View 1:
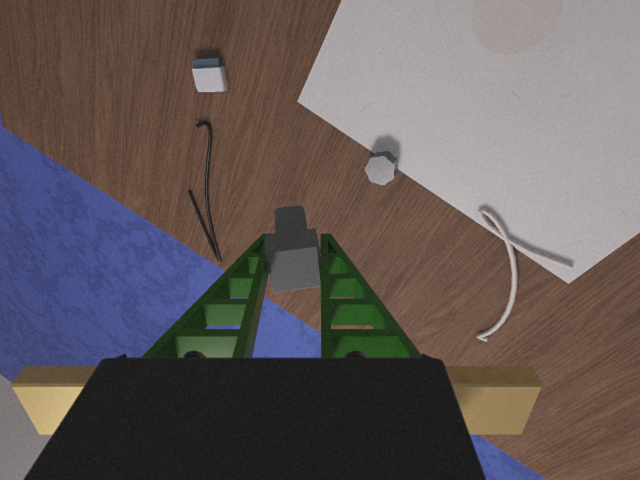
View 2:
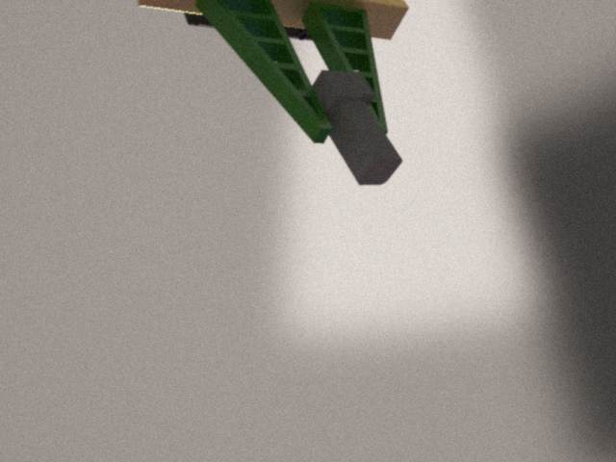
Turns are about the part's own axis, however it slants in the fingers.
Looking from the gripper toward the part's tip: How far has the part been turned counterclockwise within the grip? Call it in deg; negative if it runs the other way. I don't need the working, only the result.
5
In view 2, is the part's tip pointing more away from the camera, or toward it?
Toward
